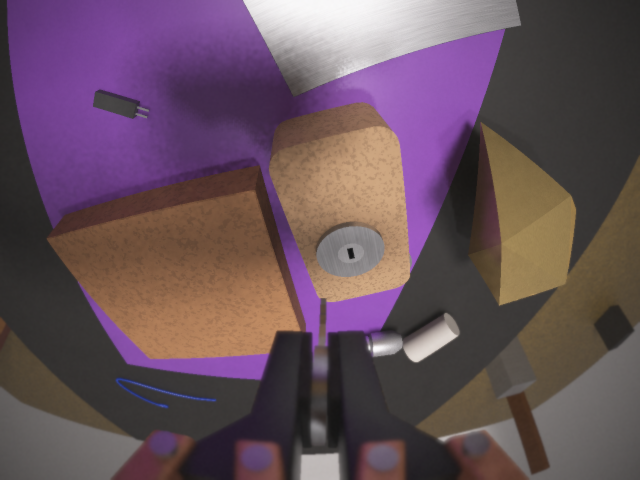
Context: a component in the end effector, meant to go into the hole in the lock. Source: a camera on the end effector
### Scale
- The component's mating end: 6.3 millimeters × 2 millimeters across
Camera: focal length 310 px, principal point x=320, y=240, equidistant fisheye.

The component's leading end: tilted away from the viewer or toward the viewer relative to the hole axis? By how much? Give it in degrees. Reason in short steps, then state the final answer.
If it were straight, the component would be seen about 52° from end-on
It's seen about 37° from end-on
Its tail end leans 52 - 37 = 15° toward the viewer, so its leading end points away from the viewer
Final answer: Away, 15 deg
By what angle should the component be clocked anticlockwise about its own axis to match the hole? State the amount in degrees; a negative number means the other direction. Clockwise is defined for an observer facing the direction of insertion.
+14
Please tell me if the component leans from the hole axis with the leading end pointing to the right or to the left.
Right
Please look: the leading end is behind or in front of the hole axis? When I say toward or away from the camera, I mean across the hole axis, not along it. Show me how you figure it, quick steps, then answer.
Leading end at x=323, y=300, hole at x=350, y=253
Gap along the axis ≈ 39.2 mm
Pushed straight in, it lands at x=316, y=226
Its miss has a component of 31.9 px toward the viewer
Scale that way ≈ 1.71 px/mm
Offset = 31.9 / 1.71 = 18.7 mm
Final answer: In front
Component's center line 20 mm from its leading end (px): x=322, y=343
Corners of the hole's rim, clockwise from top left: x=346, y=248, x=352, y=247, x=355, y=258, x=349, y=259
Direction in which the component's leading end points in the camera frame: [0.03, -0.43, 0.90]
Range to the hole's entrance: 14.3 cm
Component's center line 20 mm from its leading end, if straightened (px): x=329, y=353
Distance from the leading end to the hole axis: 22.8 mm
